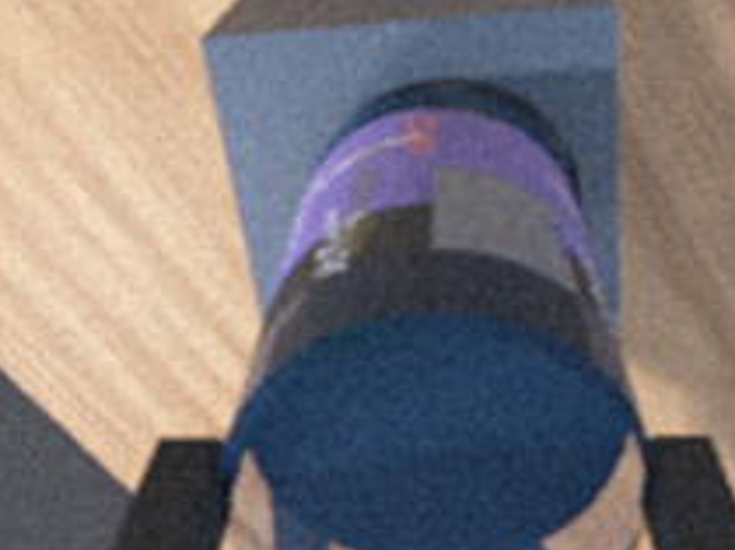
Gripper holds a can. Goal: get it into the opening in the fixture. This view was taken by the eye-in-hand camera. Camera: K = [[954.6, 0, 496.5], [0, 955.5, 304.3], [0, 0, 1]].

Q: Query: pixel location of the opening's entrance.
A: (451, 207)
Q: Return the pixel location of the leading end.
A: (440, 217)
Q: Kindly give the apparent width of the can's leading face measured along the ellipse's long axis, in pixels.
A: 247 px
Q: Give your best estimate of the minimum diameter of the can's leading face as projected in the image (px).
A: 227 px
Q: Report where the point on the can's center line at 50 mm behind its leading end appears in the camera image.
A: (439, 325)
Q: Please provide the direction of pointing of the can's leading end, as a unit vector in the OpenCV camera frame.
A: [-0.05, -0.48, 0.87]
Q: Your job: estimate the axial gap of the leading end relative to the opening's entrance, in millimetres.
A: 7 mm
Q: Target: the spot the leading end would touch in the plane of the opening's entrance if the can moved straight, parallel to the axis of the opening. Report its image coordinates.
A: (440, 206)
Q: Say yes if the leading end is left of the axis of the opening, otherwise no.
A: Yes
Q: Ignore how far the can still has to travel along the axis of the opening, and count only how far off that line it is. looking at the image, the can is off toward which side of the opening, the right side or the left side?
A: the left side
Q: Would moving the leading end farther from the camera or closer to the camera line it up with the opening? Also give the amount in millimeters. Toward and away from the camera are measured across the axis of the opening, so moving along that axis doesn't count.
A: 0 mm
